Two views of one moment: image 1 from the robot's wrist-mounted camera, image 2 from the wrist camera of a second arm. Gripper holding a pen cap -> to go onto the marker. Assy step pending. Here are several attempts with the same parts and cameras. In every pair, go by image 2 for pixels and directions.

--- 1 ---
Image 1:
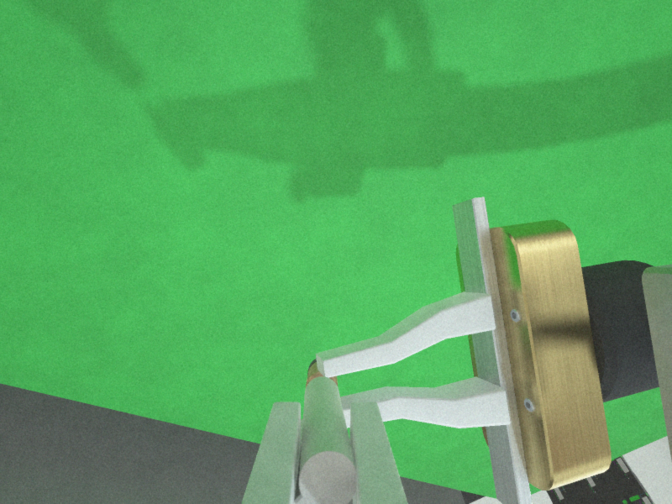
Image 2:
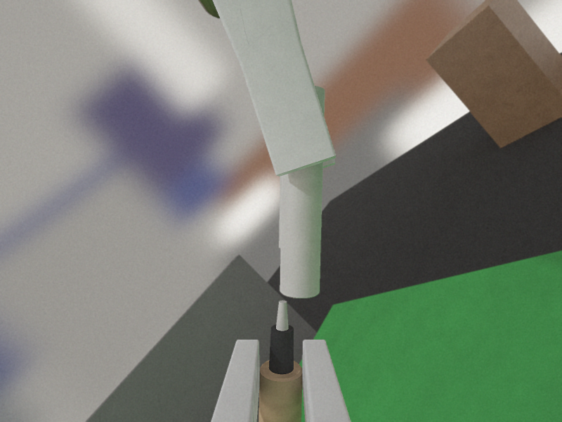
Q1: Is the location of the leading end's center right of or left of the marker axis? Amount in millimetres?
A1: 5 mm right

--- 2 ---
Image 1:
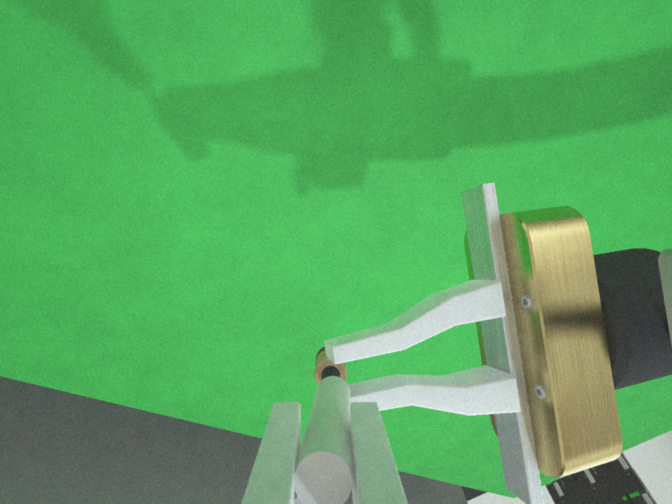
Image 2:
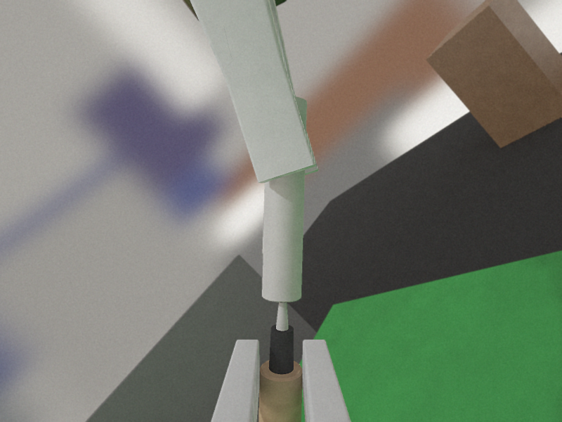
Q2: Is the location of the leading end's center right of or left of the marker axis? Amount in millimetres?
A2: 0 mm
